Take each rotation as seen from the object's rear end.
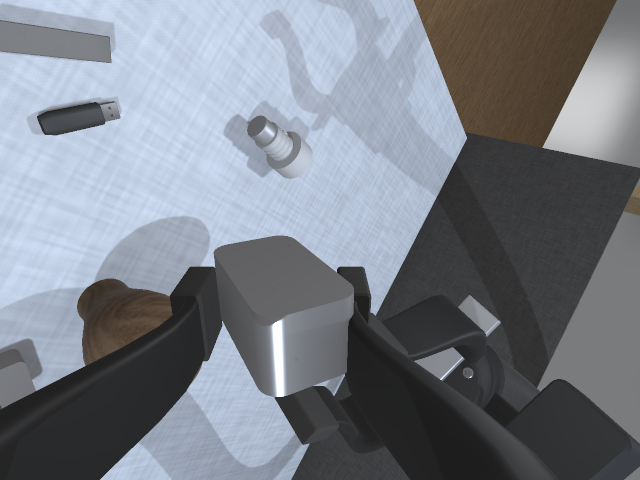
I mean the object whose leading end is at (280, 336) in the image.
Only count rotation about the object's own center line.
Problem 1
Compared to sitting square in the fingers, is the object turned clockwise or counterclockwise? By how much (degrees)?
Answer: counterclockwise, 28°

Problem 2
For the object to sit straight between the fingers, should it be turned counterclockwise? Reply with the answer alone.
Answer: no
